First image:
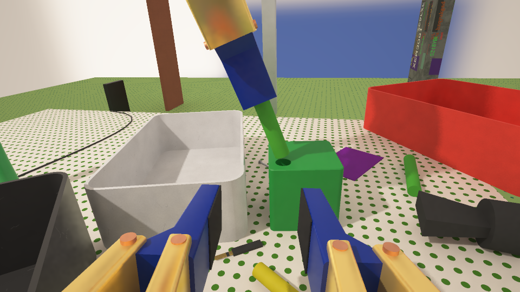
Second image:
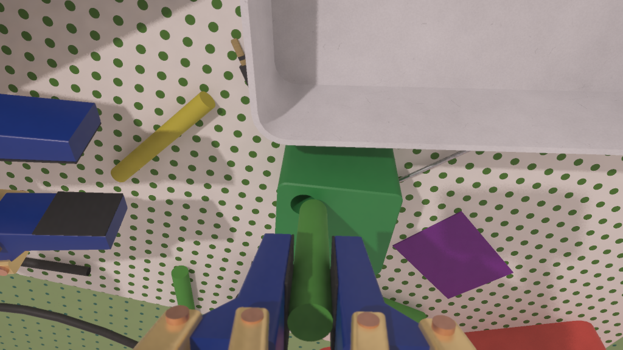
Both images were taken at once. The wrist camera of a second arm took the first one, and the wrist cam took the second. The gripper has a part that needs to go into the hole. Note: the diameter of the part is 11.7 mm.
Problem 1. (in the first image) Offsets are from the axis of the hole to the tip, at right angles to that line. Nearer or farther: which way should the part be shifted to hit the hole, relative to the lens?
Nearer
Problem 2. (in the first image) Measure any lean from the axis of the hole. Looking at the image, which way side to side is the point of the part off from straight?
Right
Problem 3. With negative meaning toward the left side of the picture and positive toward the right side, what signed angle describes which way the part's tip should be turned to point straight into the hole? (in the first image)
-20°
